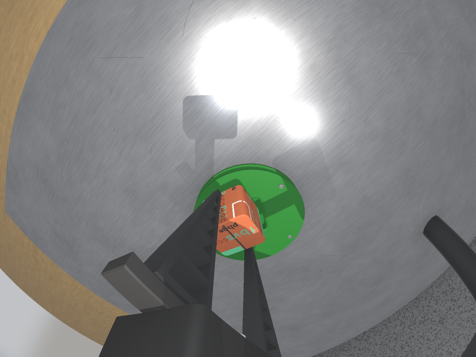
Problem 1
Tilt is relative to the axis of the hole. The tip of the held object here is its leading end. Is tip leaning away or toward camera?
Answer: toward

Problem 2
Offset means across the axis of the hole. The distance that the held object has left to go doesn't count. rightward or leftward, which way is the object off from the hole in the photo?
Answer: leftward

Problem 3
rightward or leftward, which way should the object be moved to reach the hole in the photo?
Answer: rightward

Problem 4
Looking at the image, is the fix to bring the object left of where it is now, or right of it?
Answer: The fix is to bring it right.

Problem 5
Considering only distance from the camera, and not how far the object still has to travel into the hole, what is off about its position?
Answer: It is too close to the camera

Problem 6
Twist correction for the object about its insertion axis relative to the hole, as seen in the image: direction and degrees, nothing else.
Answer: clockwise 13°

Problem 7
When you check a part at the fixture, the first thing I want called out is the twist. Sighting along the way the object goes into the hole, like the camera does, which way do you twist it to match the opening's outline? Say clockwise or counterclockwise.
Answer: clockwise

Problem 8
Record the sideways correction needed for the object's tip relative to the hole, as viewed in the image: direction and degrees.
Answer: Right, 4°

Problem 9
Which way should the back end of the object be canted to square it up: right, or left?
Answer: It should be canted left.

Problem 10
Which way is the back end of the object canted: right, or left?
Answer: It's canted right.
